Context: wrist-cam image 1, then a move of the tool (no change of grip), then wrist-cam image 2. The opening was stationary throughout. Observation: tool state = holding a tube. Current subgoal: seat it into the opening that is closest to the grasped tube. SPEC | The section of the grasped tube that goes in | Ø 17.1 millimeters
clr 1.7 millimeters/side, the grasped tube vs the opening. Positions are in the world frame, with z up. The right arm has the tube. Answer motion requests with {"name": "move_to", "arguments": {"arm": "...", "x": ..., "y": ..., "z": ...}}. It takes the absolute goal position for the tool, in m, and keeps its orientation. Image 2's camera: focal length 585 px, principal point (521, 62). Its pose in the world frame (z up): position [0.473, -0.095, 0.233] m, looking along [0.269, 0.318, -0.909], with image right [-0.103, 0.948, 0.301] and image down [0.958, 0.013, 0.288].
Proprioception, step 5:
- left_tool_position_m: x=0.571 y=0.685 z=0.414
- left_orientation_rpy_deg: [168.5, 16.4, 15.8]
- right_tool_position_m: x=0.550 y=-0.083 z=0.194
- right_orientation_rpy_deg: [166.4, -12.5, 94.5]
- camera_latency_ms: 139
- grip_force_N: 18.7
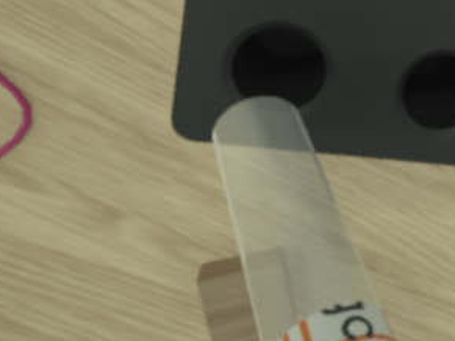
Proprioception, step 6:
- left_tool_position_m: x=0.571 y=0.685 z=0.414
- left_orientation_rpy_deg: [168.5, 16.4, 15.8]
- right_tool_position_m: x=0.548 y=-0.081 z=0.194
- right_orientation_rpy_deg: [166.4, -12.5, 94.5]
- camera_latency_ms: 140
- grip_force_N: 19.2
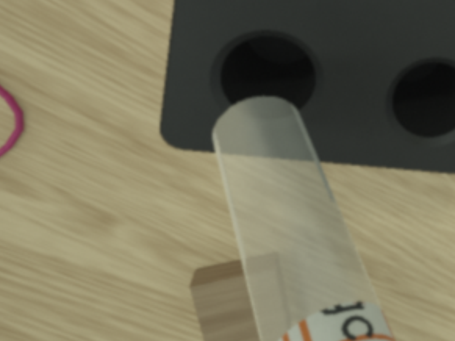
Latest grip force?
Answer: 19.2 N

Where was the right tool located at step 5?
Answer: x=0.550 y=-0.083 z=0.194

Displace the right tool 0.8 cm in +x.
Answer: {"name": "move_to", "arguments": {"arm": "right", "x": 0.556, "y": -0.081, "z": 0.194}}
